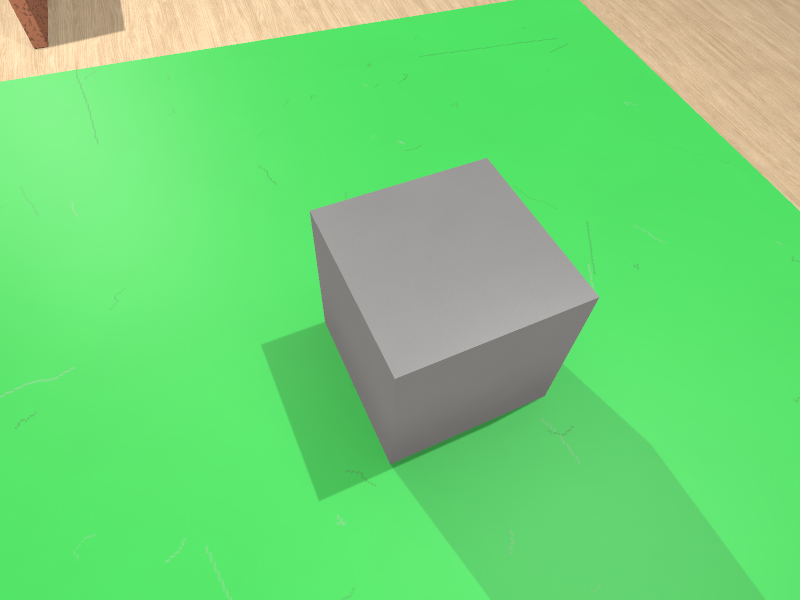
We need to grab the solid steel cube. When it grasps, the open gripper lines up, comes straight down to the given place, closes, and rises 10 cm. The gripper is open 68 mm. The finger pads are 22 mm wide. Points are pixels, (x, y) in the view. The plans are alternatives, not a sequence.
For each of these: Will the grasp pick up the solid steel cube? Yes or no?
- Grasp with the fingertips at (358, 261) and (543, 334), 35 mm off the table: No
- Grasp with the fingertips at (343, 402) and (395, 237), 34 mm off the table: No
